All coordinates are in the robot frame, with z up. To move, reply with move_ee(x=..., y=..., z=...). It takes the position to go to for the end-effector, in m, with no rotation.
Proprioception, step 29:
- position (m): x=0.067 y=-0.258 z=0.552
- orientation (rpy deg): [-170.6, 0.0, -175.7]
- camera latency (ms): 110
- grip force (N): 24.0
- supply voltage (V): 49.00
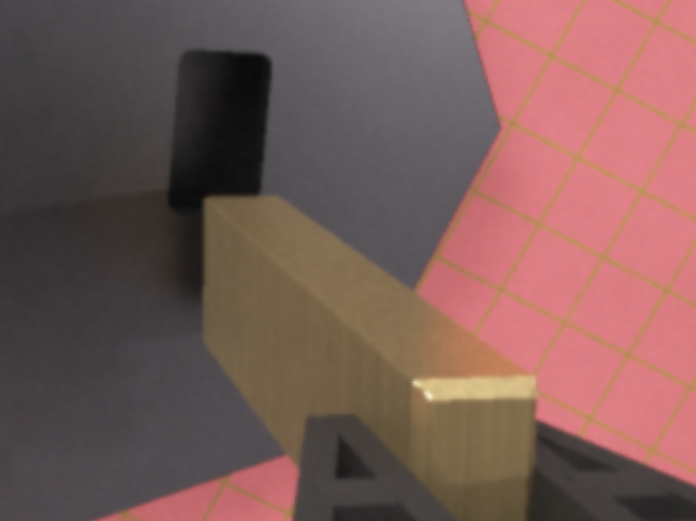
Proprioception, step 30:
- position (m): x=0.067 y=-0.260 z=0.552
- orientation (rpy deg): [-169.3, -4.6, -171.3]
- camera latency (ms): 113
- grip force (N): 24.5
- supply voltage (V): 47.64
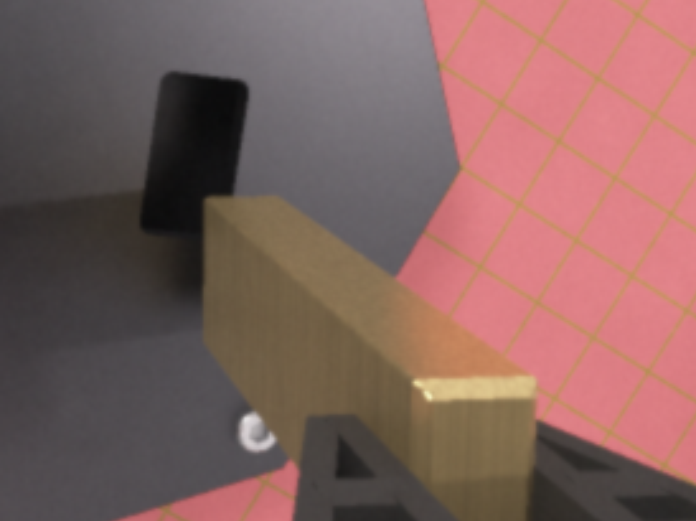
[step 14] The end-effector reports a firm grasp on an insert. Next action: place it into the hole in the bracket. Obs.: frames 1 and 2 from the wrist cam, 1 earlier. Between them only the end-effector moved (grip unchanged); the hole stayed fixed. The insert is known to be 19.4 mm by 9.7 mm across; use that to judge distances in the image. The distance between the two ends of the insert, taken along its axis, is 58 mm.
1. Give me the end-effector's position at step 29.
x=0.067 y=-0.258 z=0.552
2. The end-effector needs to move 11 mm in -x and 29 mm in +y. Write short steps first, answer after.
Now at x=0.067 y=-0.260 z=0.552
Move by x=-0.011 y=0.029 z=0.000
x: 0.067 - 0.011 = 0.056
y: -0.260 + 0.029 = -0.231
z: 0.552 + 0.000 = 0.552
Final answer: move_ee(x=0.056, y=-0.231, z=0.552)
